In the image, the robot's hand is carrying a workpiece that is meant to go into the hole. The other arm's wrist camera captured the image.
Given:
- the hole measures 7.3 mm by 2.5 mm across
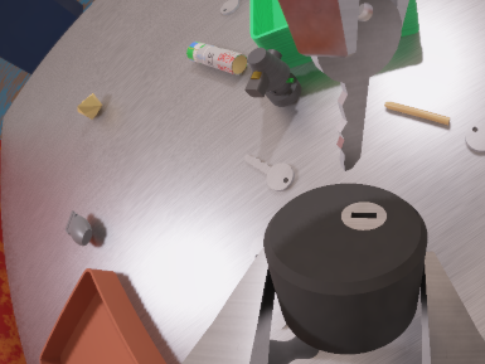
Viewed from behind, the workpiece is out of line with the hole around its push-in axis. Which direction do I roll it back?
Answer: Clockwise
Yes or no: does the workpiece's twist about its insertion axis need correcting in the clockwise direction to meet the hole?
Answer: Yes
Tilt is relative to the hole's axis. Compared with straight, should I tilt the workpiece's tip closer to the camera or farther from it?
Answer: Closer to the camera.
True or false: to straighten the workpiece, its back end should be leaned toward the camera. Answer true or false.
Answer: false
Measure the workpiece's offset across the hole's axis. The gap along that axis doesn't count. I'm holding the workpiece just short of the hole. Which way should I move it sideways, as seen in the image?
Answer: Right.
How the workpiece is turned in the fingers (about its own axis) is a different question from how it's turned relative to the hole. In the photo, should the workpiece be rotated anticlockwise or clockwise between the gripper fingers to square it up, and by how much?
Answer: It should be rotated 28.7° anticlockwise between the fingers.
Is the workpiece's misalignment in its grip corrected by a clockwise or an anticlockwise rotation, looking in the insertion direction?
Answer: Anticlockwise
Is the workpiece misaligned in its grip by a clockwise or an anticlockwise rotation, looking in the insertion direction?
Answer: Clockwise
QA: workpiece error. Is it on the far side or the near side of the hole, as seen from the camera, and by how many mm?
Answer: Far side, 2 mm
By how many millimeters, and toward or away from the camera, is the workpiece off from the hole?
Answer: 2 mm away from the camera.
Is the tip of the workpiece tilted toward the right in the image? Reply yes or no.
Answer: no
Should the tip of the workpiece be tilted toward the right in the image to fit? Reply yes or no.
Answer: yes
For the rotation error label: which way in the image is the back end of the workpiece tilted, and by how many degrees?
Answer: Right, 4.8°
